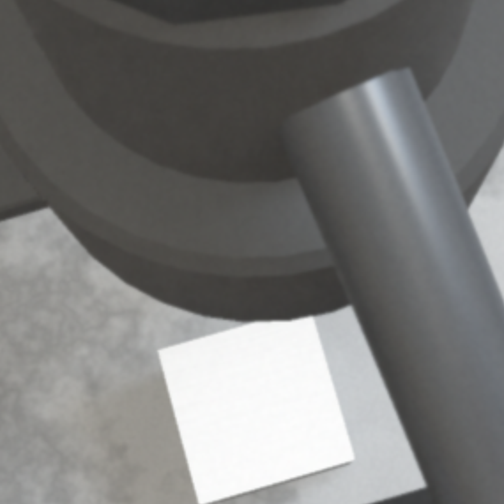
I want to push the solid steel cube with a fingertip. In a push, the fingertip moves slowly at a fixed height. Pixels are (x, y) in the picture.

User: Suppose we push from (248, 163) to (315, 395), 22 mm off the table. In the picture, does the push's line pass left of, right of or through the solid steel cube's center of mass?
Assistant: Right of it

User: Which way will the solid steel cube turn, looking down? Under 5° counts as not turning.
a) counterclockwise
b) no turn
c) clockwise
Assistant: c
